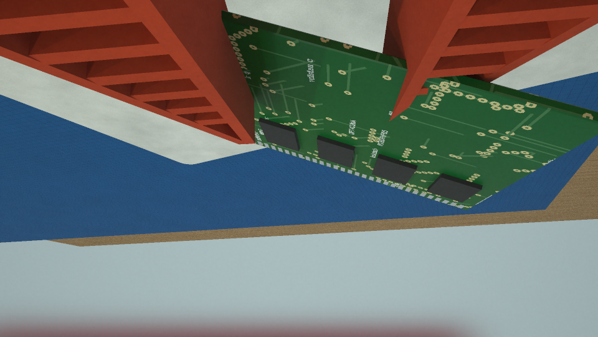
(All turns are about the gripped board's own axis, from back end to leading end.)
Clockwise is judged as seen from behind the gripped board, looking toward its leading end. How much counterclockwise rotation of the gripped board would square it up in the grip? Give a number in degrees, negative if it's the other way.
22.5

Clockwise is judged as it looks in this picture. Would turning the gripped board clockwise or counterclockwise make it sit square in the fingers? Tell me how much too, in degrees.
Counterclockwise, 22.5°

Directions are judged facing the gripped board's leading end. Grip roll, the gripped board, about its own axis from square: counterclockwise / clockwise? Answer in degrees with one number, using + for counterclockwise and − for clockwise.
22.5
